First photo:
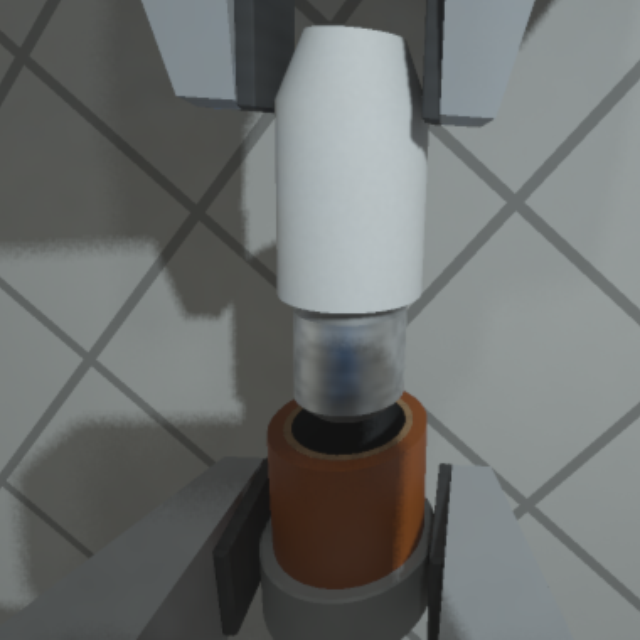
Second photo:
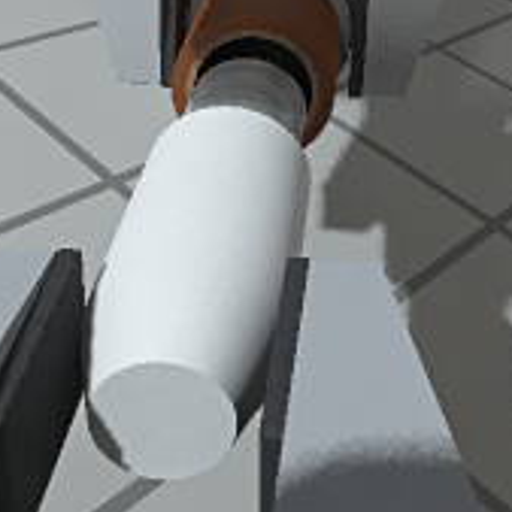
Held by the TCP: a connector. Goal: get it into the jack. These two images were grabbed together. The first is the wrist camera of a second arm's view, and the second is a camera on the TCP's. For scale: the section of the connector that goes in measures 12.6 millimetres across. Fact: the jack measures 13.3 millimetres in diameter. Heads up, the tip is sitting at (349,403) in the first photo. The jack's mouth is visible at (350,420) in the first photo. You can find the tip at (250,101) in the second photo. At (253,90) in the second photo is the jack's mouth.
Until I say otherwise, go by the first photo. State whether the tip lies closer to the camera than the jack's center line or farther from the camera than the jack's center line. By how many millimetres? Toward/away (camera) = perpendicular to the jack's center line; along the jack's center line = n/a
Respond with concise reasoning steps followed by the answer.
The first photo: tip at (349,403), jack at (350,420)
The second photo: tip at (250,101), jack at (253,90)
Let g be the gap along the axis, d the offset away from the first photo's camera, and s the offset to the right in the first photo
s ≈ 0.0 mm
In the first photo it looks 2.0 mm out along the axis: 0.85 g + 0.53 d = 2.0
In the second photo it looks 1.2 mm out along the axis: 0.49 g + 0.79 d + 0.37 s = 1.2
Solving: g = 2.3 mm, d = 0.1 mm
So: 0.1 mm farther
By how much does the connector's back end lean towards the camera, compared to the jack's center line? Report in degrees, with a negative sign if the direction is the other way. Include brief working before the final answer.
If it were straight, the connector would be seen about 59° from end-on
It's seen about 61° from end-on
Its back end leans 61 - 59 = 2° farther from the camera, so its tip points closer to the camera
So: -2
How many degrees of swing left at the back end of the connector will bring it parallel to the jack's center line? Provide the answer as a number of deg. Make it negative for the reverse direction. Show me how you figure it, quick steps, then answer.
Tip at (349,403)
30 mm back along its center line: (354,147)
If it were straight, that would be at (347,147)
The difference has a component of 6.8 px right
At about 9.71 px/mm, that's 6.8 / 9.71 = 0.7 mm
Its back end leans asin(0.7 / 30) = 1° that way, so its tip points left
So: 1
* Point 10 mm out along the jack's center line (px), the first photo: (349,343)
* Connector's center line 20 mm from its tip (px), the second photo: (217,219)
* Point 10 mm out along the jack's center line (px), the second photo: (240,138)
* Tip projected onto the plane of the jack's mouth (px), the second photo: (253,91)
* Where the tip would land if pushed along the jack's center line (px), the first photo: (350,420)
